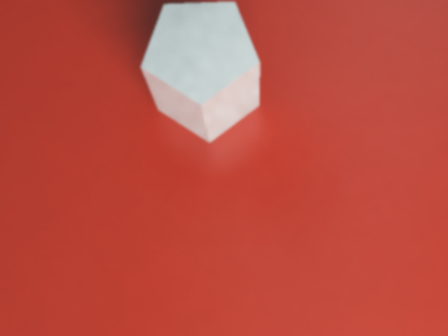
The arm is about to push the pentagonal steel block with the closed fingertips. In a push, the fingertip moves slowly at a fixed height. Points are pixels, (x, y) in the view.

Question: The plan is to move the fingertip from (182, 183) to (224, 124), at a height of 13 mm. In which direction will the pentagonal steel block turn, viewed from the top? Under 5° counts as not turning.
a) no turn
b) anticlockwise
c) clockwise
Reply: b
